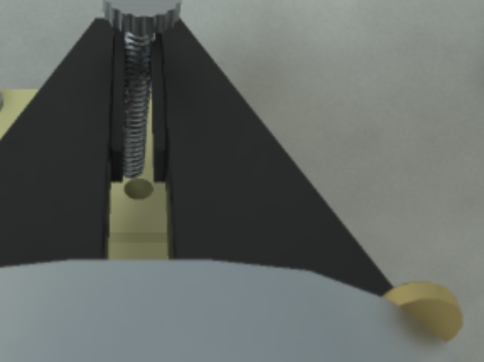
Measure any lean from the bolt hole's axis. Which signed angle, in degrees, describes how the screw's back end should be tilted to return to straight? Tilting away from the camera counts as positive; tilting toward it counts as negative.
+5°
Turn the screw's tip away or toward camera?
toward
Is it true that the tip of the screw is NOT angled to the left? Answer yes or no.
no
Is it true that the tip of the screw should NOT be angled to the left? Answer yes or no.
yes
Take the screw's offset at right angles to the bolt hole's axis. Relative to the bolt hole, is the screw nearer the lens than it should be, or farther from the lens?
Nearer
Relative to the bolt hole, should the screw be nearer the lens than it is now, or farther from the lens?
Farther
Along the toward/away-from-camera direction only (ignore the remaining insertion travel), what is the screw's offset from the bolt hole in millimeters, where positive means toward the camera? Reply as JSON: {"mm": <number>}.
{"mm": 2.1}
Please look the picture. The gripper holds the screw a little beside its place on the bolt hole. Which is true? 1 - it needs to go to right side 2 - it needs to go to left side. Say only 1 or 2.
1
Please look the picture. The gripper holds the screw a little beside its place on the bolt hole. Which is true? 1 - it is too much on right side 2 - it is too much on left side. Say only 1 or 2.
2
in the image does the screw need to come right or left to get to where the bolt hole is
right
